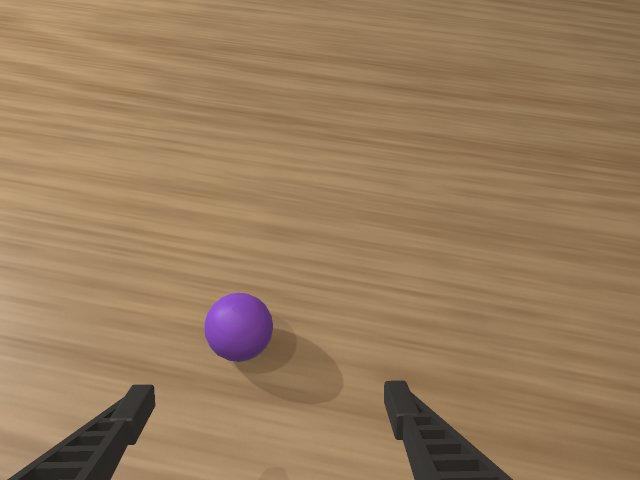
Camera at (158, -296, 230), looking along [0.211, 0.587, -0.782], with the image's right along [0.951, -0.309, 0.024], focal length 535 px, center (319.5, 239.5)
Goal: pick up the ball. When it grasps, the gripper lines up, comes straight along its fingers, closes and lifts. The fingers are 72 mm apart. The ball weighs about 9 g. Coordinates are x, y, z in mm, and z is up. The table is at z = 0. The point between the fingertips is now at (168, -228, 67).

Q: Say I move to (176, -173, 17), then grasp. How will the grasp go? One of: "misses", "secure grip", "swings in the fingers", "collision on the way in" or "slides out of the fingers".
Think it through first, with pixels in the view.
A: Open fingertips: (182, 321) and (341, 319)
Their height above the table: 17 mm
Way in: clear.
The fingers overlap it by 16 mm from their tips.
Width at the pads: 30 mm
Once gripped, the pads press on it about 5° from head-on.
Weight: about 9 g
Center of mass: (239, 326)
The pads can hold that.
Answer: secure grip

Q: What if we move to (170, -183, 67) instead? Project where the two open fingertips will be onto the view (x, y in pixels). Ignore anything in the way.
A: (144, 280) and (342, 278)

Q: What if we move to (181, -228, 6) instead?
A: (219, 446) and (395, 442)

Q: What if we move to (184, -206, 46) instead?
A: (203, 351) and (394, 348)

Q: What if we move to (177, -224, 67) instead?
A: (181, 373) and (403, 370)

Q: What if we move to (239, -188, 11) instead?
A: (323, 319) and (476, 318)
